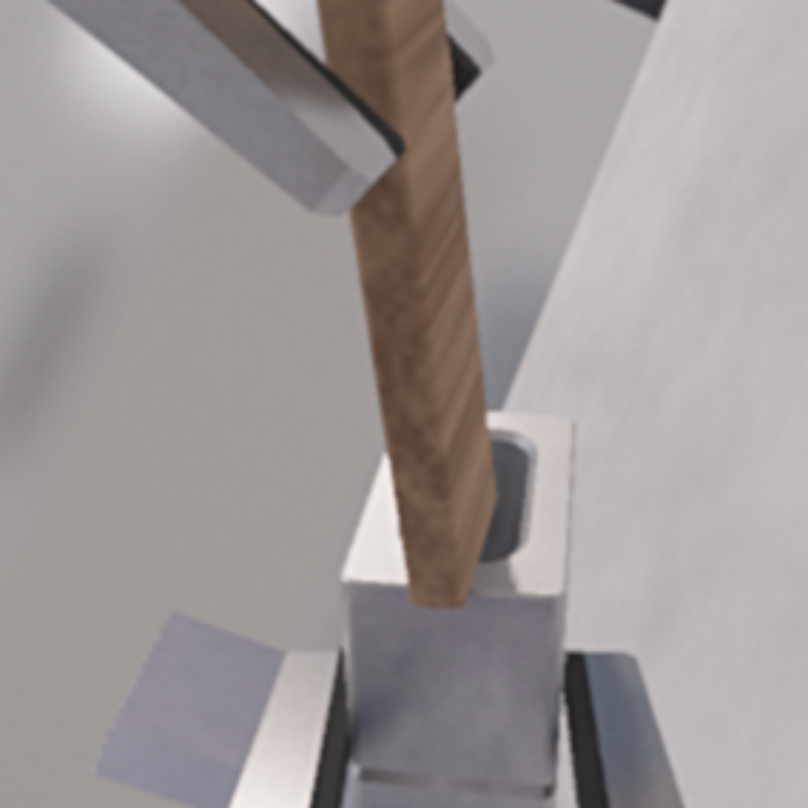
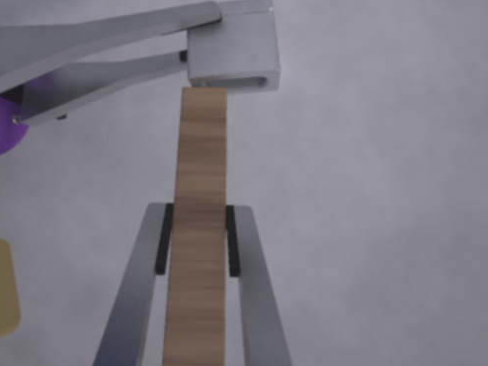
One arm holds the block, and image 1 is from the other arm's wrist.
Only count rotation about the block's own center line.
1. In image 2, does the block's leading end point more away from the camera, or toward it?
Away
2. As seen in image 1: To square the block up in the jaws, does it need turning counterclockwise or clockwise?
Clockwise
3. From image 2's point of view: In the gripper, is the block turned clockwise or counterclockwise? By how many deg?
Counterclockwise, 4.5°
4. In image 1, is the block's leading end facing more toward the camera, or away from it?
Away
